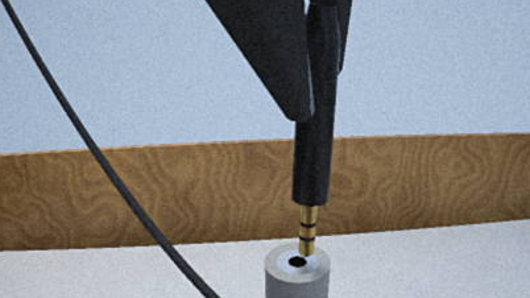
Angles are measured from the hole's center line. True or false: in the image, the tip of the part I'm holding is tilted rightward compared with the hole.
False
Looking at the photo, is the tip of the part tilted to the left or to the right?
To the left.
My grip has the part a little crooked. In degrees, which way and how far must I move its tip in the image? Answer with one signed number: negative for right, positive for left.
-1.8°
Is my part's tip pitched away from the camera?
No.
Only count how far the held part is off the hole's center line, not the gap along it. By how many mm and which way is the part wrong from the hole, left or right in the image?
1.9 mm right
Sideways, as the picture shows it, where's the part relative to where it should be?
Too far right
